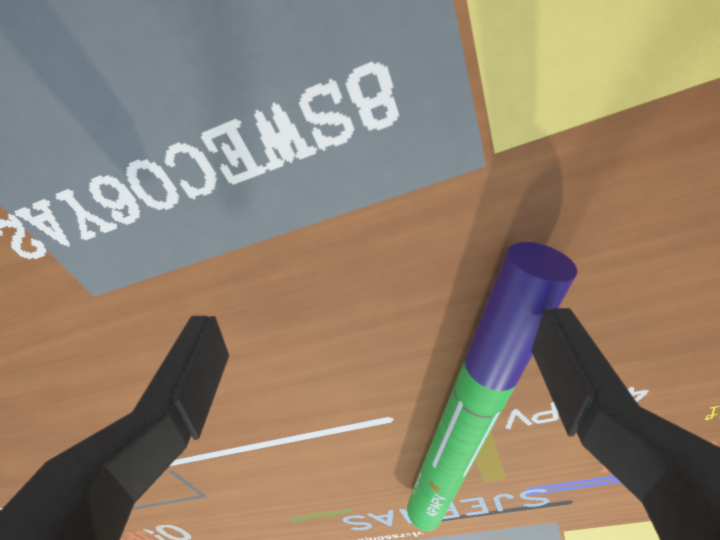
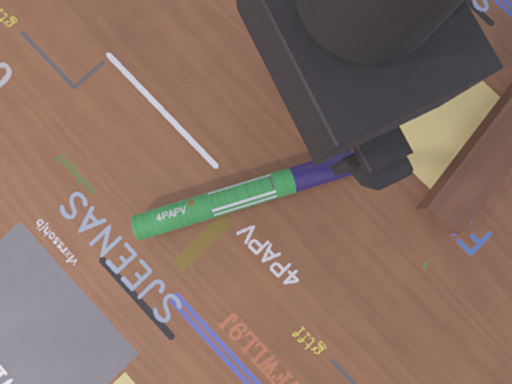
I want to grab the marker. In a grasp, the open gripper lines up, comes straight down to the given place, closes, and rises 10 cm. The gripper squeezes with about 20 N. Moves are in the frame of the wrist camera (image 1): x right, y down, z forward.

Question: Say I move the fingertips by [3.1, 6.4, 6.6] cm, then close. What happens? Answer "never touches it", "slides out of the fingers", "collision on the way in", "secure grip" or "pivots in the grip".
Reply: secure grip
